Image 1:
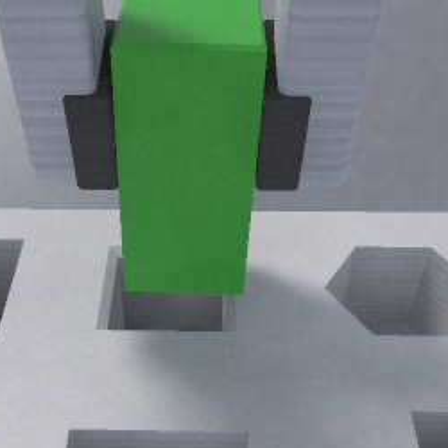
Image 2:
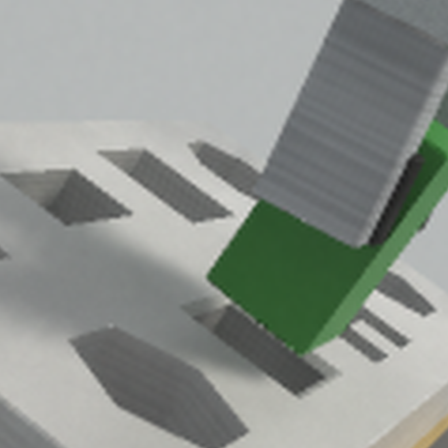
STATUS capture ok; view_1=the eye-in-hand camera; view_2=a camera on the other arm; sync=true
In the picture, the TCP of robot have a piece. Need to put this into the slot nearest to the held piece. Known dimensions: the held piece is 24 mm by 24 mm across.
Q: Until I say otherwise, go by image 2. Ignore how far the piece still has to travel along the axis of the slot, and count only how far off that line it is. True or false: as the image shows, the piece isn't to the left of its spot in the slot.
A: False
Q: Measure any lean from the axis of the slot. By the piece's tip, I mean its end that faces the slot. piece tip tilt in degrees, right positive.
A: -2
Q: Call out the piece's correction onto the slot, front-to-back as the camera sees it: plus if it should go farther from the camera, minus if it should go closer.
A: +3.5 mm
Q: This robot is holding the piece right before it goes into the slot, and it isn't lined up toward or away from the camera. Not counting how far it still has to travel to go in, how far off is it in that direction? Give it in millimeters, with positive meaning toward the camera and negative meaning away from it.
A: +3.5 mm
